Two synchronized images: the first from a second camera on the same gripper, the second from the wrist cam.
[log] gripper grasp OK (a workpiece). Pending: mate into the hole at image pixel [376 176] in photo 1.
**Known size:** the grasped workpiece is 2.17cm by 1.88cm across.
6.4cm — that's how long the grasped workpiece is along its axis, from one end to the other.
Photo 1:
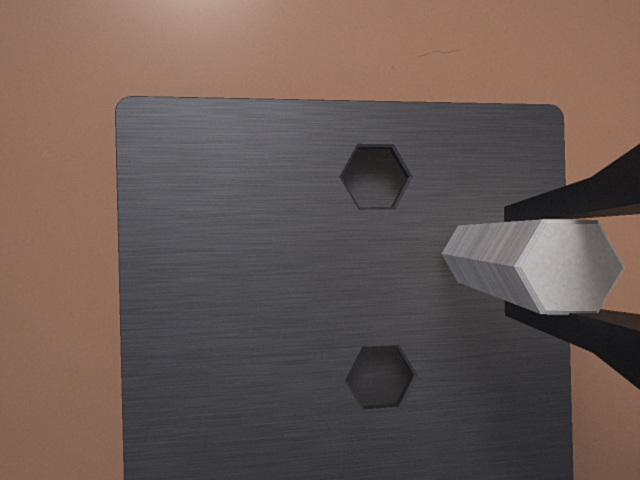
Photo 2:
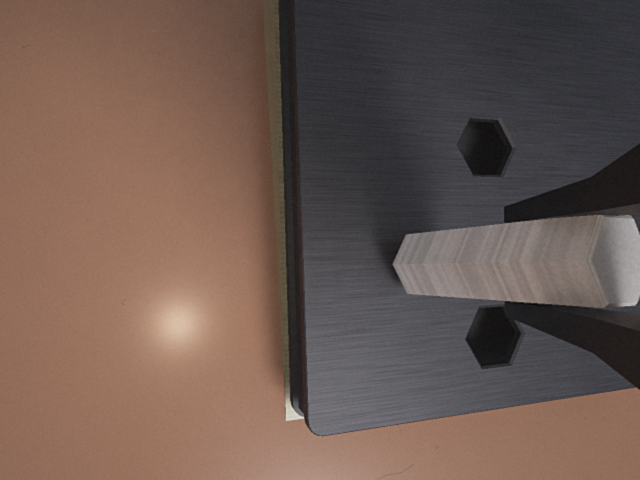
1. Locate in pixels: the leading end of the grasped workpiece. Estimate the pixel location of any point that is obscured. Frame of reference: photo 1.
(473, 253)
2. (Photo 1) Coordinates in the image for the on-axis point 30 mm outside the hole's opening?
(406, 160)
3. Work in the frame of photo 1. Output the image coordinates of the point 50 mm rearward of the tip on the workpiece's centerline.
(540, 263)
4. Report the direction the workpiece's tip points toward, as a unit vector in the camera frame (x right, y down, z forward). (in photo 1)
[0.03, -0.01, 1.00]
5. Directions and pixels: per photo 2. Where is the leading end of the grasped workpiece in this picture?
(418, 264)
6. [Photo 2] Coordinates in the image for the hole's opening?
(495, 336)
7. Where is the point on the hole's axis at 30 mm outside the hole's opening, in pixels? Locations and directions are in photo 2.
(564, 352)
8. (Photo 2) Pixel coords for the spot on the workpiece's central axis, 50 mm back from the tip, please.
(560, 261)
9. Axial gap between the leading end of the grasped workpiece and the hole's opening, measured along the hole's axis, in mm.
3.9 mm
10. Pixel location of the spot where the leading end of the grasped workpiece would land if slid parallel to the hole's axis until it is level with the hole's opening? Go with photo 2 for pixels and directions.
(412, 263)
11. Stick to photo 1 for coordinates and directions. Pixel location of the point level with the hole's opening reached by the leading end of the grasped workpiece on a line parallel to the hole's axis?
(467, 253)
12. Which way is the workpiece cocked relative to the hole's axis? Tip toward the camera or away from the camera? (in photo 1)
Away
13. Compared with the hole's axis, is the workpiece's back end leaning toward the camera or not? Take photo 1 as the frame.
Yes
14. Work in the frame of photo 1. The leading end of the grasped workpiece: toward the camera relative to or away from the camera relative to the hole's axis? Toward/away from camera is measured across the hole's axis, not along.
Away
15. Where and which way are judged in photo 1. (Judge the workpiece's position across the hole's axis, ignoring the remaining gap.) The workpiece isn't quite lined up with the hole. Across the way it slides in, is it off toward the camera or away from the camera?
away
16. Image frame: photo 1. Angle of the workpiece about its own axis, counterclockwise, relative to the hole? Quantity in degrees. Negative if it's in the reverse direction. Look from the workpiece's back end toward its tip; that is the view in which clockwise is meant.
-1.8
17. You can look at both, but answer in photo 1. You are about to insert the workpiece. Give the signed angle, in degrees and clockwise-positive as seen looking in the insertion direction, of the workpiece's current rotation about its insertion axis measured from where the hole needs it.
+1.8°
